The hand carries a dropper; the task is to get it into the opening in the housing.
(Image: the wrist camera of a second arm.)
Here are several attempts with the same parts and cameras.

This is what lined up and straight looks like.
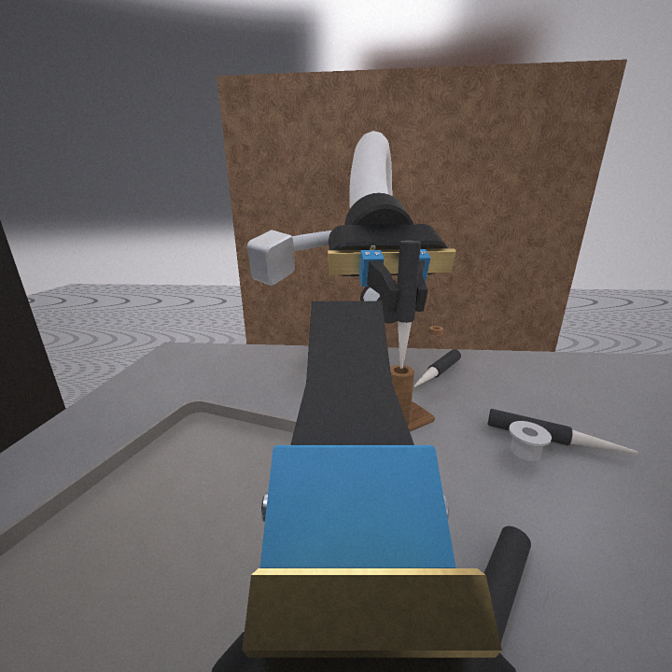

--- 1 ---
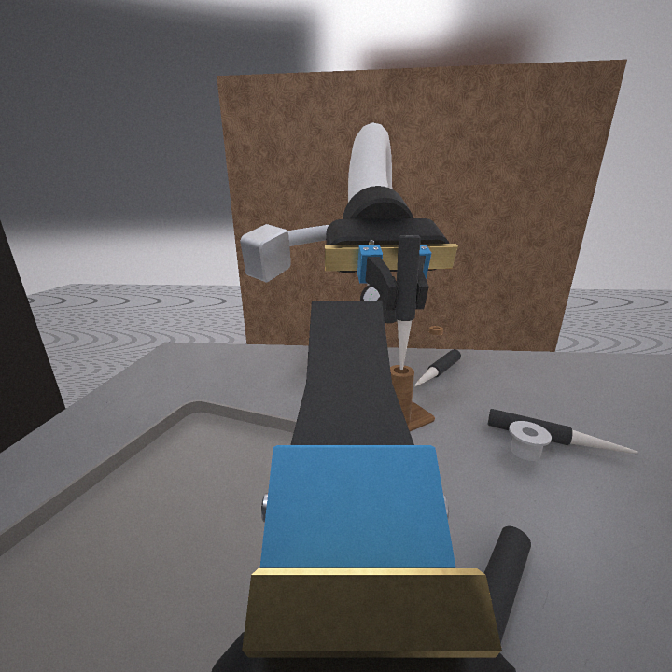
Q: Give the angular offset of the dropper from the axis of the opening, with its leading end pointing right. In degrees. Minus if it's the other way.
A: 0

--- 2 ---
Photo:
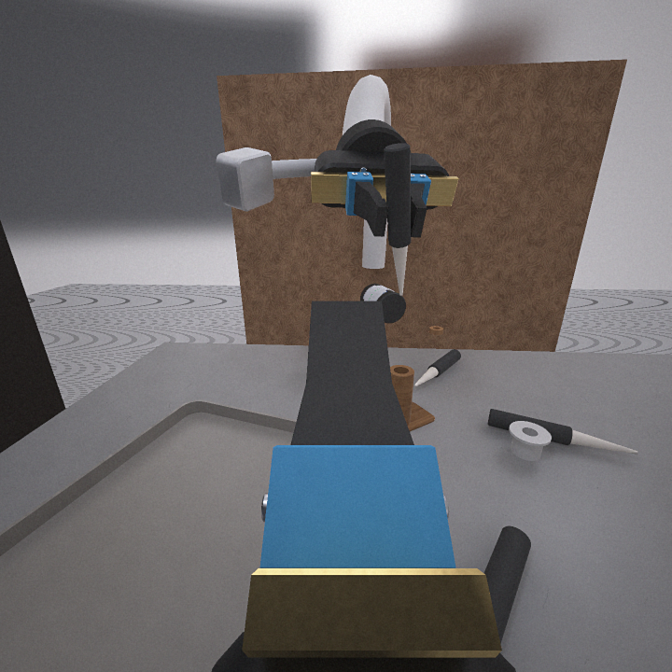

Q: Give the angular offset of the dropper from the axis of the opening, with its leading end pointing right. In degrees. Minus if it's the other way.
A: 4
